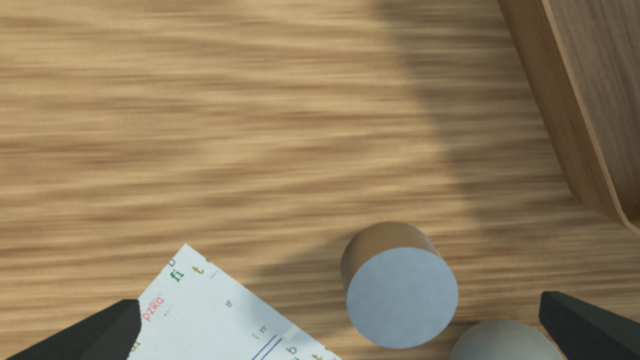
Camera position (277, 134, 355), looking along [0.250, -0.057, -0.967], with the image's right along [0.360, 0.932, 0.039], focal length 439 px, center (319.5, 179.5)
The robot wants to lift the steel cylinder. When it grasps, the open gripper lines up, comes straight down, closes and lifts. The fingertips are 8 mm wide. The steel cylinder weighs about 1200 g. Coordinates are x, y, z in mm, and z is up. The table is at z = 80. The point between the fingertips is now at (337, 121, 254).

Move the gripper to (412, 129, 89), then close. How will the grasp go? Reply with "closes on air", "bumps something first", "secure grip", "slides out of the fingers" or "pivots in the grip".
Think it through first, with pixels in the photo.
Open fingertips: (294, 265) and (449, 263)
Their height above the table: 9 mm
Way in: clear.
The fingers overlap it by 34 mm from their tips.
Width at the pads: 66 mm
Once gripped, the pads press on it head-on.
Weight: about 1200 g
Center of mass: (395, 282), 7 mm horizontally from the middle of where it's gripped
The pads can hold that.
Answer: secure grip

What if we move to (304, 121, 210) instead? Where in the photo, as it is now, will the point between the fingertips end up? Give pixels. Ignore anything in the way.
(297, 157)

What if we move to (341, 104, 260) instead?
(286, 358)

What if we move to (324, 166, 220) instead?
(452, 171)

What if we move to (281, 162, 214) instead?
(392, 44)
